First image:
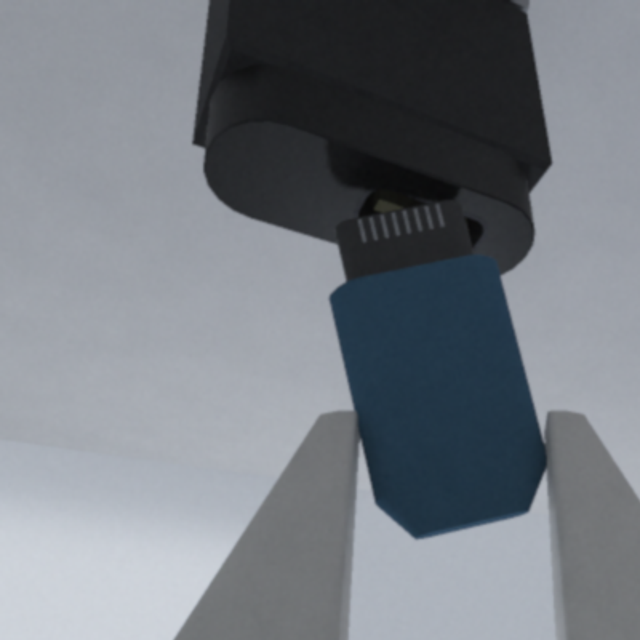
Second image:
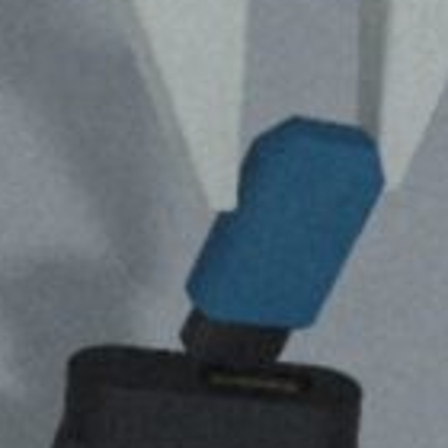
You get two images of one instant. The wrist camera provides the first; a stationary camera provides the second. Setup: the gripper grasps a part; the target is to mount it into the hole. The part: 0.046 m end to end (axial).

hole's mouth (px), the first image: [422, 223]
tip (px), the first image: [398, 220]
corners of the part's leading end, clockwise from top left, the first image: [332, 221], [461, 196], [458, 219], [337, 243]
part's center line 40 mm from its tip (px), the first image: [461, 481]
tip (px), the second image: [227, 348]
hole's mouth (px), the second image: [255, 377]
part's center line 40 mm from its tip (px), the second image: [319, 163]
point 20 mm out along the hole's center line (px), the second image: [266, 268]
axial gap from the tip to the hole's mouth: 3.8 mm
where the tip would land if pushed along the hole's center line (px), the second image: [225, 369]
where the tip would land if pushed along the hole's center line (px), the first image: [397, 202]
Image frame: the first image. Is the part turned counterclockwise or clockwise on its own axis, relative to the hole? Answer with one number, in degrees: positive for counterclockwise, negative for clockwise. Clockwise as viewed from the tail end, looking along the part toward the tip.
28
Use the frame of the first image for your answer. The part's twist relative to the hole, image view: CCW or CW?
CCW
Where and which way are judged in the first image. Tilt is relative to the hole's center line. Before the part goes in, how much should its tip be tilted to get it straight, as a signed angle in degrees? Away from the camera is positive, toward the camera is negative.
+19°
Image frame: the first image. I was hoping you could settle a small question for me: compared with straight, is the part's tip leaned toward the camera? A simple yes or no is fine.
Yes
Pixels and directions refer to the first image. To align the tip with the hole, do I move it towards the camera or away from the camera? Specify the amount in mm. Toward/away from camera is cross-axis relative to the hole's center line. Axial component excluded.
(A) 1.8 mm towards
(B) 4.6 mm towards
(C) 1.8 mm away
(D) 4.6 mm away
D
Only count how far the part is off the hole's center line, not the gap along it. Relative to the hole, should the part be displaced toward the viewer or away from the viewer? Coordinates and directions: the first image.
Away from the viewer
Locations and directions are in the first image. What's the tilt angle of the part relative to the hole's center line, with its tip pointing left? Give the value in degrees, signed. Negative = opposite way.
10
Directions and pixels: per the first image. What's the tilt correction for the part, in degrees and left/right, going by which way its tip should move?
10° right
